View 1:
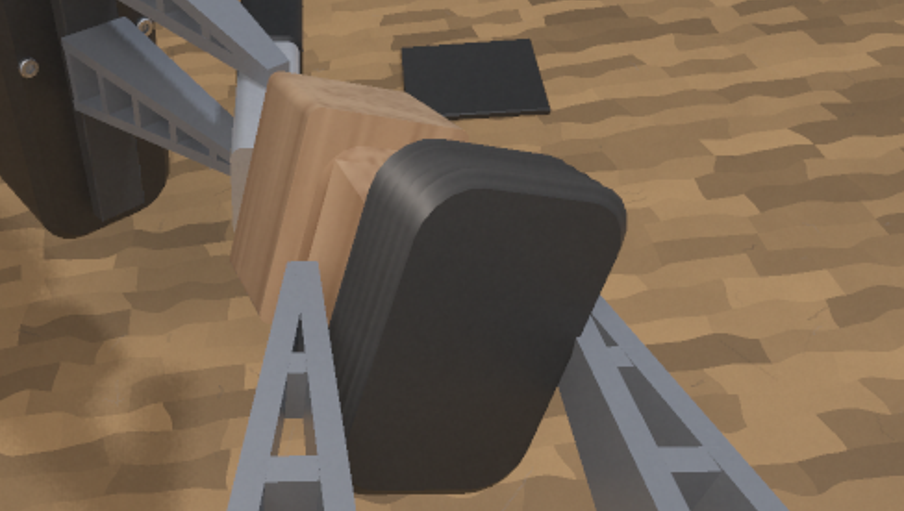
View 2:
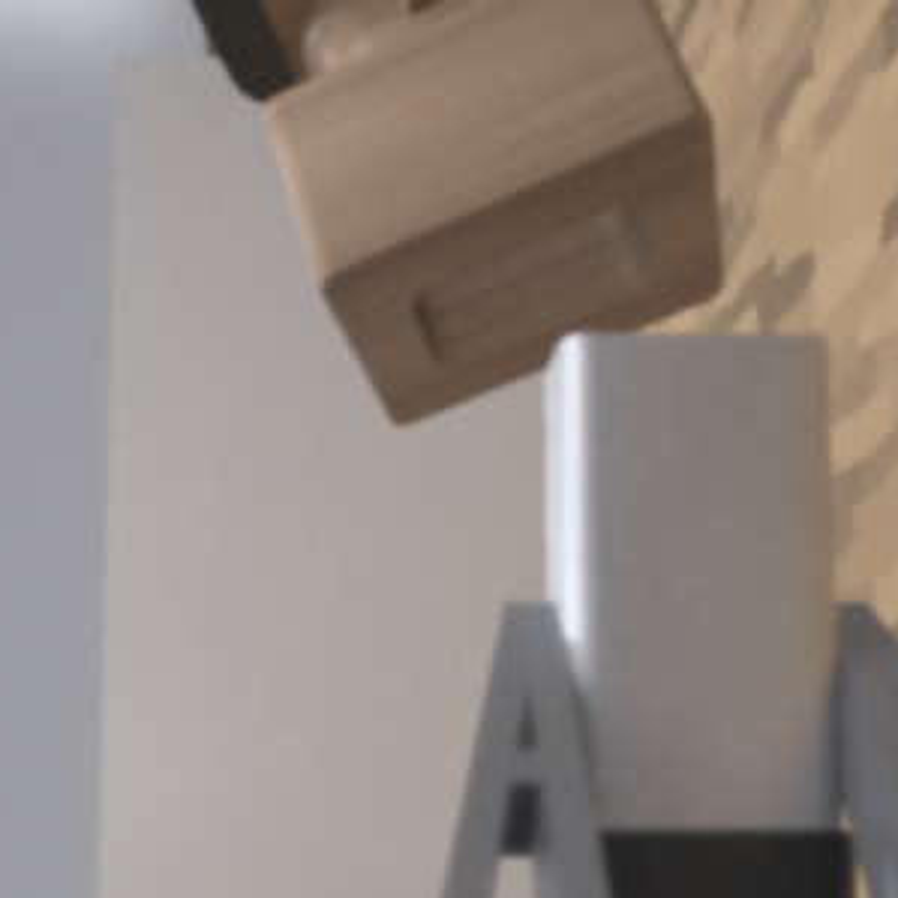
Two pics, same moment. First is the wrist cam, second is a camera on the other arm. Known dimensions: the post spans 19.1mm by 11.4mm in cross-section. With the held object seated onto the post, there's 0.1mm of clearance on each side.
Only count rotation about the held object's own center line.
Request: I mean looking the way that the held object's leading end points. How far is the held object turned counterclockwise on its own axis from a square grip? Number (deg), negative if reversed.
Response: -12
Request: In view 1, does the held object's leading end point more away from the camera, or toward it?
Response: Away
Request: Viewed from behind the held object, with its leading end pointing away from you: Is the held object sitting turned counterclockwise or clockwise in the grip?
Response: Clockwise
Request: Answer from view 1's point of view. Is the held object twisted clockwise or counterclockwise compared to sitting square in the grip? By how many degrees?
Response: Clockwise, 12°
